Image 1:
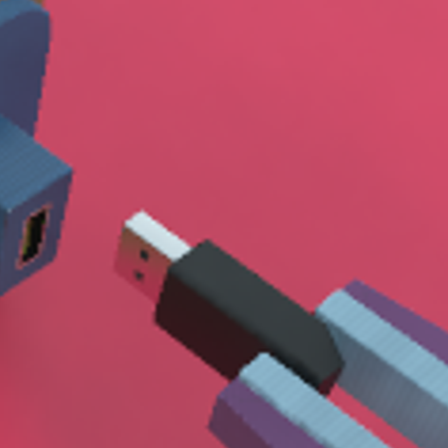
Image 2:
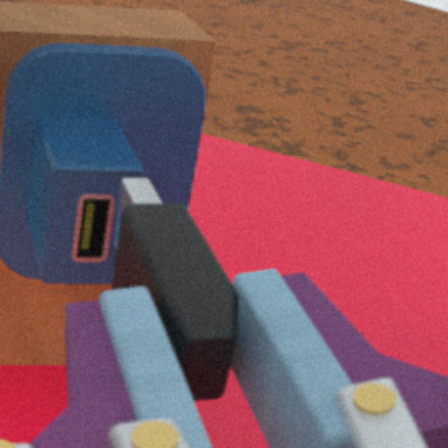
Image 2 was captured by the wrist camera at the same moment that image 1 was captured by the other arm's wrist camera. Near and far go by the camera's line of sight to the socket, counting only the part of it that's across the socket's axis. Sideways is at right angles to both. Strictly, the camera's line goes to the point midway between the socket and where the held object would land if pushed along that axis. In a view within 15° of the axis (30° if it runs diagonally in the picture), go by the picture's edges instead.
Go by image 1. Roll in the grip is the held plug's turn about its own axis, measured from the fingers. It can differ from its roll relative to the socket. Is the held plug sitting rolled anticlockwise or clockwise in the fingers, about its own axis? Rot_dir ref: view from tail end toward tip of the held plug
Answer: clockwise
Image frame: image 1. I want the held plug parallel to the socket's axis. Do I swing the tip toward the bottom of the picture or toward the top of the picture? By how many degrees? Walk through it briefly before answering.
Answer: Tip at (125, 240)
30 mm back along its center line: (262, 343)
If it were straight, that would be at (262, 344)
The difference has a component of 0.6 px toward the top of the picture
At about 6.41 px/mm, that's 0.6 / 6.41 = 0.1 mm
Its tail end leans asin(0.1 / 30) = 0° that way
=> 0°
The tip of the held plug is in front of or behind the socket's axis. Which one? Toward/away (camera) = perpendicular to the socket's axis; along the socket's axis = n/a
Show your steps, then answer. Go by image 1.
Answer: Image 1: tip at (125, 240), socket at (33, 236)
Image 2: tip at (131, 211), socket at (93, 228)
Let g be the gap along the axis, d the offset away from image 1's camera, and s the offset downward in image 1
s ≈ -9.3 mm
In image 1 it looks 12.9 mm out along the axis: 0.9 g + 0.43 d + 0.01 s = 12.9
In image 2 it looks -0.4 mm out along the axis: 0.51 g + 0.84 d + 0.21 s = -0.4
Solving: g = 19.1 mm, d = -9.7 mm
=> in front
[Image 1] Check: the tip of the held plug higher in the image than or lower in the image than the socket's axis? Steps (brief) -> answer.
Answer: Tip at (125, 240), socket at (33, 236)
Gap along the axis ≈ 18.9 mm
Pushed straight in, it lands at (48, 181)
Its miss has a component of 52.5 px toward the top of the picture
Scale that way ≈ 5.63 px/mm
Offset = 52.5 / 5.63 = 9.3 mm
=> higher
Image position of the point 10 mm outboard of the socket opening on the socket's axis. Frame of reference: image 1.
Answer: (71, 267)
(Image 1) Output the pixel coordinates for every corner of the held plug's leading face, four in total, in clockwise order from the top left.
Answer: (122, 222), (141, 209), (128, 257), (111, 270)
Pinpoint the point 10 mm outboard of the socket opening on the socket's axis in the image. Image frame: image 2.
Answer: (103, 255)
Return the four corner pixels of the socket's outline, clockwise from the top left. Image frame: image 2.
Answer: (83, 198), (110, 198), (102, 258), (75, 258)
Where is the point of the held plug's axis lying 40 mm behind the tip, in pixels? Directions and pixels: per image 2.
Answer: (200, 358)
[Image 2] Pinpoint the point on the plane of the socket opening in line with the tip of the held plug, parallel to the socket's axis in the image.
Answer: (108, 164)
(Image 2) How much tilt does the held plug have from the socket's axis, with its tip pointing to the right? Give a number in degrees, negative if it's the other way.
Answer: 0
